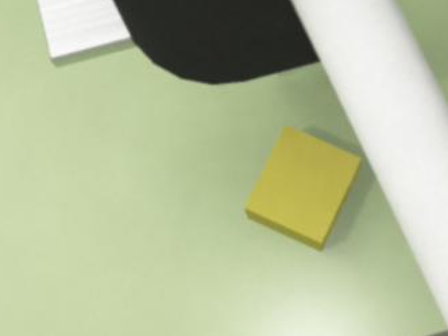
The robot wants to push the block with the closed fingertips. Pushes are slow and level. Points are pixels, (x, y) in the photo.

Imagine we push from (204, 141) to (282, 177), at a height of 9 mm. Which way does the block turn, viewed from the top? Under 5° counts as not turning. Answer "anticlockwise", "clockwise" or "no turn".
no turn
